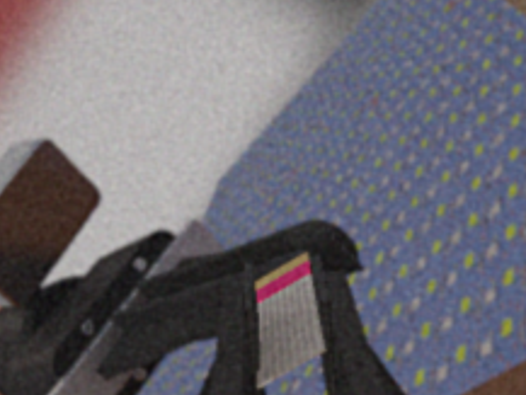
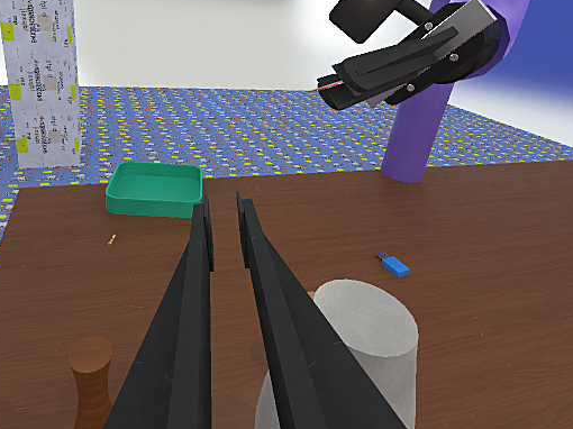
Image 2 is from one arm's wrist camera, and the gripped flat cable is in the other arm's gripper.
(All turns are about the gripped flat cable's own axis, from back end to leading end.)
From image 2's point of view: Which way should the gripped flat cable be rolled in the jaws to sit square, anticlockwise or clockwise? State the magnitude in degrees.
26.0° anticlockwise

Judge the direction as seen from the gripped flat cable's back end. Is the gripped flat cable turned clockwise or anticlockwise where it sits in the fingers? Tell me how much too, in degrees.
26.0° anticlockwise

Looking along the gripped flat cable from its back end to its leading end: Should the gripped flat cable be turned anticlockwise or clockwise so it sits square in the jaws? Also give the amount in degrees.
26.0° clockwise

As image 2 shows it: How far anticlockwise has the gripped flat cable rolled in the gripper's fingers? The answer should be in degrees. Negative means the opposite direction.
-26.0
